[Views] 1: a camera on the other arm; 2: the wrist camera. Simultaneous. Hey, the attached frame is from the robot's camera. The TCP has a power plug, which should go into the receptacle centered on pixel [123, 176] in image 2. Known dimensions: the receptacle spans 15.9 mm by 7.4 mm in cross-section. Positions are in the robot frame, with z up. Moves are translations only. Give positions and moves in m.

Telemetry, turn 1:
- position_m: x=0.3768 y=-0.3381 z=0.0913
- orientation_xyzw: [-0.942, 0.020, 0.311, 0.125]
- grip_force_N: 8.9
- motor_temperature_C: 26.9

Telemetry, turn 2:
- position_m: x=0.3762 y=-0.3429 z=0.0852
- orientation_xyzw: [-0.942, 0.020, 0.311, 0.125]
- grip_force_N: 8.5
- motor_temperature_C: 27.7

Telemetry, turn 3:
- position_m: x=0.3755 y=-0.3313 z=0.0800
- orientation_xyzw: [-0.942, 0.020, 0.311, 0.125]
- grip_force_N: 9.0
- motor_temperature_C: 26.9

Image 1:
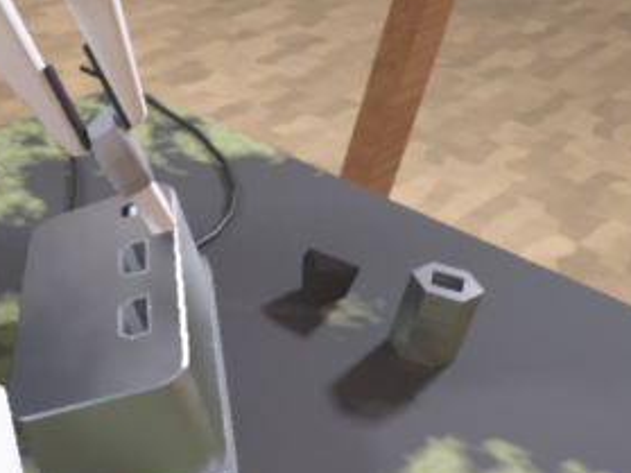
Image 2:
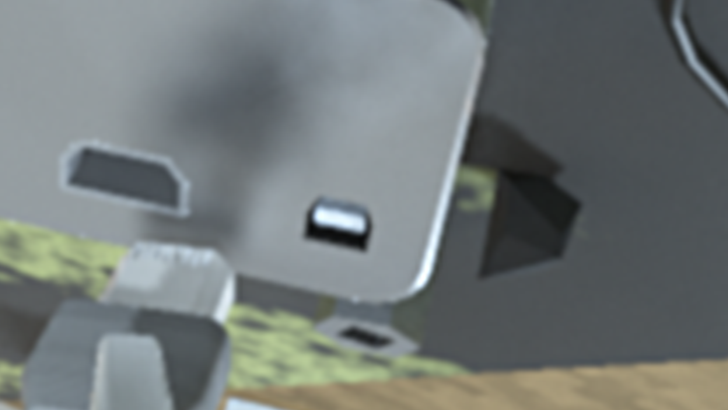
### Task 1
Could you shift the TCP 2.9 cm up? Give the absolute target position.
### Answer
x=0.3755 y=-0.3313 z=0.1090
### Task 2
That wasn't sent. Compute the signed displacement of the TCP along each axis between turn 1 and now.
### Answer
x=-0.0013 y=0.0068 z=-0.0113
